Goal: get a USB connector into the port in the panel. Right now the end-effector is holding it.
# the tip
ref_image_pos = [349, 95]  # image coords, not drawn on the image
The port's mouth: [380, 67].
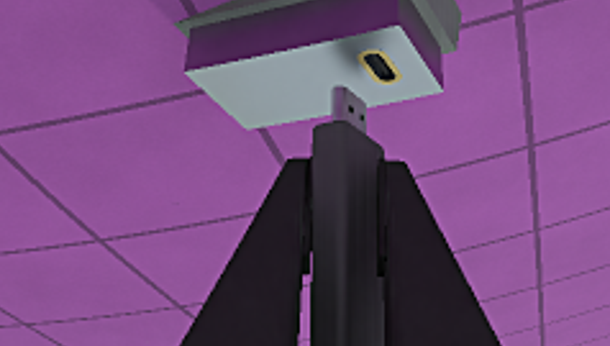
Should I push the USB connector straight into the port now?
No. Tilt the USB connector's back end 4 degrees towards the camera, pivoting on its tip. Turn it 5 degrees clockwise, as seen from its back end. Move the USB connector 4.7 mm right and 2.7 mm towards the camera. Then slide it straight in.

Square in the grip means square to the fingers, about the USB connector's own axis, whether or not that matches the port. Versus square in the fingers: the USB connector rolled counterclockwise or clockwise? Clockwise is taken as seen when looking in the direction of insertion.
Counterclockwise

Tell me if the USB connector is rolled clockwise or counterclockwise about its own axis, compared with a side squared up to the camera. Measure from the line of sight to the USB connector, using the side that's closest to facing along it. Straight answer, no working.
Counterclockwise

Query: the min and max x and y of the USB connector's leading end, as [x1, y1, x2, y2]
[331, 84, 365, 106]

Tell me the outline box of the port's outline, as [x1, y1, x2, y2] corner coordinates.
[363, 53, 395, 81]

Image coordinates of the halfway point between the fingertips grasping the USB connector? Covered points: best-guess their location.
[346, 168]

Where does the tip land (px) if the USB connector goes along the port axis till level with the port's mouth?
[349, 76]

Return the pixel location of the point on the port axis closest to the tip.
[380, 86]

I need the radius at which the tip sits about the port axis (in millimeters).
5.4 mm

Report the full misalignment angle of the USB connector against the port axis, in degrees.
4 degrees
